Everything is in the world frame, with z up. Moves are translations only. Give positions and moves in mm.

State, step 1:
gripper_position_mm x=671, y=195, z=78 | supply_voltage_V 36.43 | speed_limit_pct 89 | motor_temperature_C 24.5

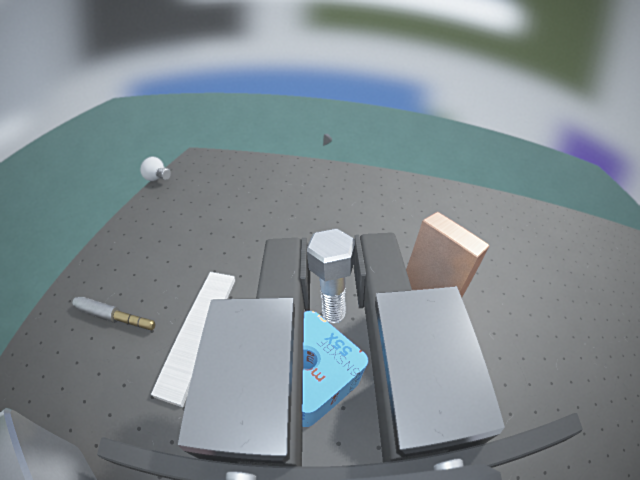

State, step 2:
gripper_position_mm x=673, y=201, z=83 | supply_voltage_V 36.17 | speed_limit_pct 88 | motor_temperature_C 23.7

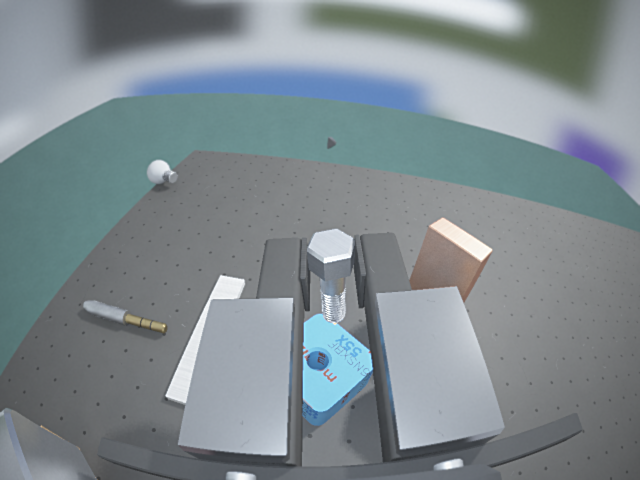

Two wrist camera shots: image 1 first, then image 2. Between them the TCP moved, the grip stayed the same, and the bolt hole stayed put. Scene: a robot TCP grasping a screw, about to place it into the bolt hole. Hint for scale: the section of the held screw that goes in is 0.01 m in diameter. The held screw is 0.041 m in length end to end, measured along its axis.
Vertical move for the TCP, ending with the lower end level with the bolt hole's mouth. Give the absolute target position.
x=673, y=201, z=56

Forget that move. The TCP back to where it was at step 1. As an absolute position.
x=671, y=195, z=78

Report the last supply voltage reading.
36.17 V

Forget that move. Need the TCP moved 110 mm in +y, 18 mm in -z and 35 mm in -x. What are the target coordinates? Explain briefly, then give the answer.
Now at x=673, y=201, z=83
Move by x=-35, y=110, z=-18
x: 673 - 35 = 638
y: 201 + 110 = 311
z: 83 - 18 = 65
Final answer: x=638, y=311, z=65
